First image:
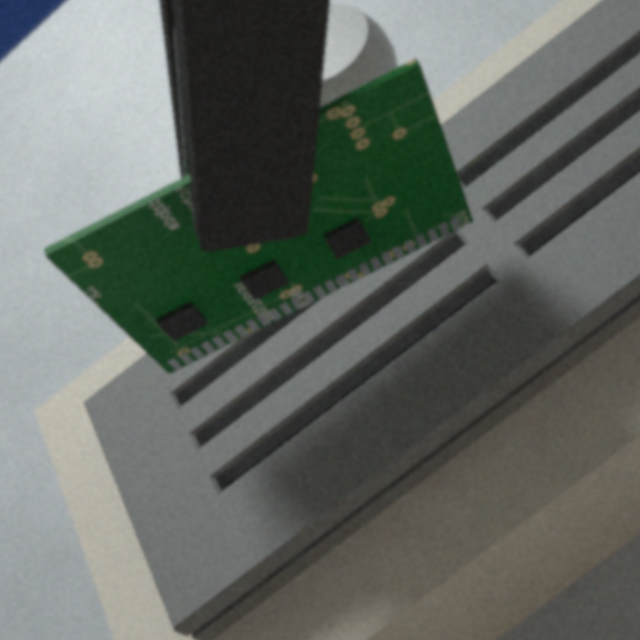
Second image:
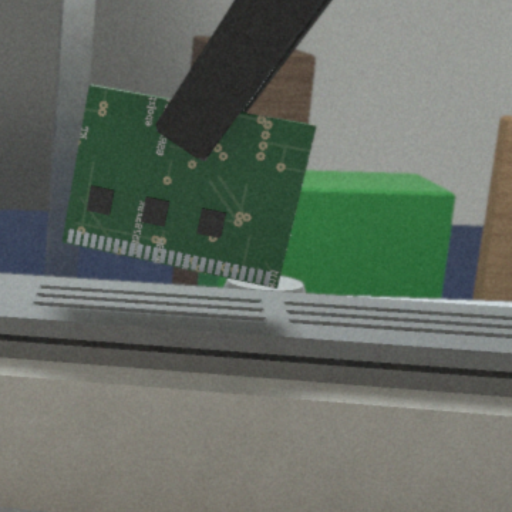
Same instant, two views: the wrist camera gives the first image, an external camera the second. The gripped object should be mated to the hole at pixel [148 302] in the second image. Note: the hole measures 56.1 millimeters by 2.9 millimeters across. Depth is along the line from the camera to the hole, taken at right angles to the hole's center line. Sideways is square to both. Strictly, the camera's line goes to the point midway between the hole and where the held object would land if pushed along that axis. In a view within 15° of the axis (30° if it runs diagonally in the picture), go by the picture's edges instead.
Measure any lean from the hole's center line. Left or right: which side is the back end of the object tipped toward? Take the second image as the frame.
Right
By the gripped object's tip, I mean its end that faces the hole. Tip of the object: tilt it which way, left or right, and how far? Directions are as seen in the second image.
6.3° to the right
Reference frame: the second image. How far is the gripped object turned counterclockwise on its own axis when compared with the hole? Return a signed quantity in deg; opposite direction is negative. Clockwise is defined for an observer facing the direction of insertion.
-8.7
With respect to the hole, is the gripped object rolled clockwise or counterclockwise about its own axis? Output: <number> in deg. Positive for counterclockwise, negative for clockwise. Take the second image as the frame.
-8.7
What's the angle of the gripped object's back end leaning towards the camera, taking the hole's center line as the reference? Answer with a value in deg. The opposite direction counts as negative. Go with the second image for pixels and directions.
6.1
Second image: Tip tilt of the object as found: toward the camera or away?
As found, the tip is tilted 6.1° away from the camera.
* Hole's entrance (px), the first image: x=326, y=339
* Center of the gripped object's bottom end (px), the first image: x=318, y=295
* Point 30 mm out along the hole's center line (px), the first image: x=241, y=254
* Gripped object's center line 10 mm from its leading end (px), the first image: x=300, y=267
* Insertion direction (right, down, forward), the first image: [0.46, 0.52, 0.72]
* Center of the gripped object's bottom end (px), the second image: x=167, y=264
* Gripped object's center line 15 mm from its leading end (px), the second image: x=179, y=208
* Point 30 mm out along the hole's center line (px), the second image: x=157, y=185
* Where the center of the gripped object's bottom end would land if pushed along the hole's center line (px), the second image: x=164, y=302
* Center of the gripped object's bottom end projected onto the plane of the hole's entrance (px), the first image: x=343, y=321
